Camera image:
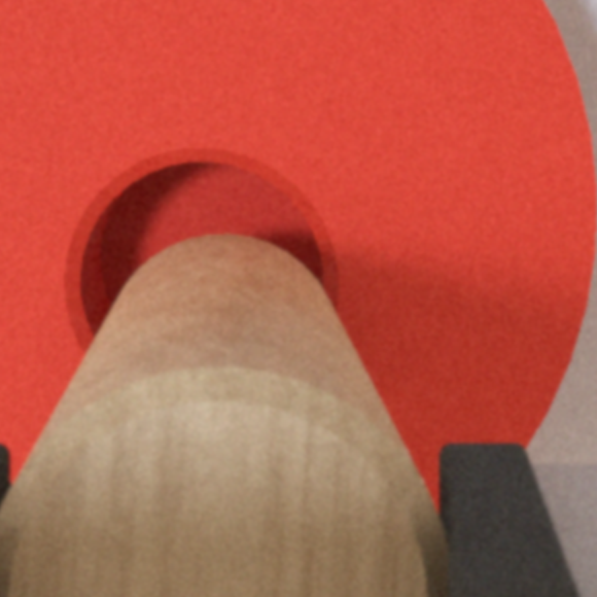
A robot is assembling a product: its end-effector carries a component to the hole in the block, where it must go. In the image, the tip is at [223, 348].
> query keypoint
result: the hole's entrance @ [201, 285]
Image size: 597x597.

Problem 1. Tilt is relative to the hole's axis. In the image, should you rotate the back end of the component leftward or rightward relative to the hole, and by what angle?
Leftward, 2°
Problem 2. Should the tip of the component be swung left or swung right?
It should be swung right.
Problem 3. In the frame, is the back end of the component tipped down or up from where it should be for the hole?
up
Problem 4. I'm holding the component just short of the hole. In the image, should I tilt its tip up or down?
Up
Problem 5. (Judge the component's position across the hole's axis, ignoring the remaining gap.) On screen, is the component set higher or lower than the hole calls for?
lower
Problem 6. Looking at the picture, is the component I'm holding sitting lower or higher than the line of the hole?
lower
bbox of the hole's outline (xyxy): [78, 162, 323, 405]
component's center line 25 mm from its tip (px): [222, 374]
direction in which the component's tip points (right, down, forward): [-0.06, -0.10, 0.99]
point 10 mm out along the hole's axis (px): [197, 295]
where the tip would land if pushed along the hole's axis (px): [224, 344]
